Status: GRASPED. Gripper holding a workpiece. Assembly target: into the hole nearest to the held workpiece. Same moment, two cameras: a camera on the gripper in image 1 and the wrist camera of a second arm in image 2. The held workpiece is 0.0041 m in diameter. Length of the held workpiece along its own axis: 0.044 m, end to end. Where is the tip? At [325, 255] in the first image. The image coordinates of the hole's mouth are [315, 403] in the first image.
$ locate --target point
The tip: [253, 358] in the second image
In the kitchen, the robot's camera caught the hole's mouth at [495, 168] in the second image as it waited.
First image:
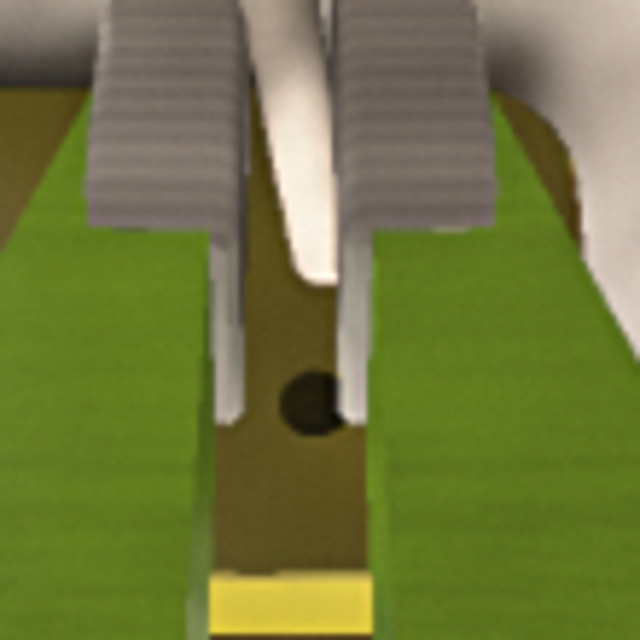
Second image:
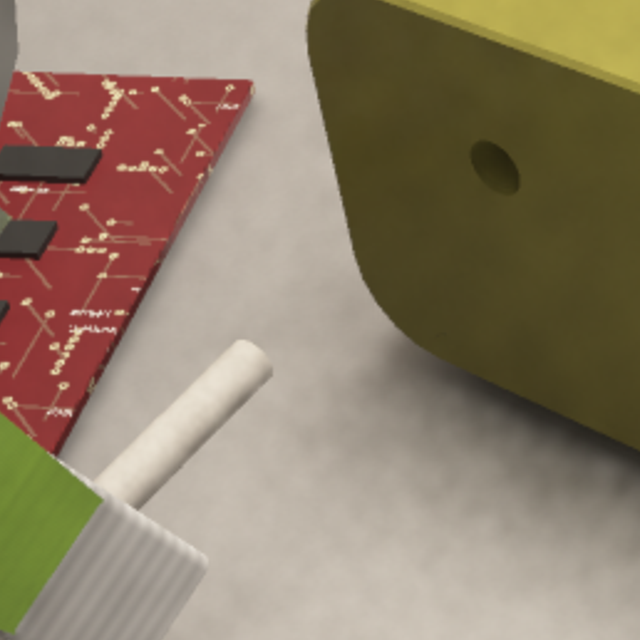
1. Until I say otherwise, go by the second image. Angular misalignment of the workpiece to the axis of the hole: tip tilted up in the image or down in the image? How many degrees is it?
up, 5°
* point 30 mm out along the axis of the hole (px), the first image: [311, 265]
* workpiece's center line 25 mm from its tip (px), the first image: [289, 56]
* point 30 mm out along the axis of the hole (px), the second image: [263, 354]
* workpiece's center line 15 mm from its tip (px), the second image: [132, 479]
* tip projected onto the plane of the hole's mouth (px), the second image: [488, 169]
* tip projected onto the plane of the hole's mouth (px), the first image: [326, 397]

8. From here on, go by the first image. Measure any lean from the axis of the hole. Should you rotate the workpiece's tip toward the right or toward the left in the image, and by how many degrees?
Toward the left, 4°

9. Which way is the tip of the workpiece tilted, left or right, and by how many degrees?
Right, 4 degrees
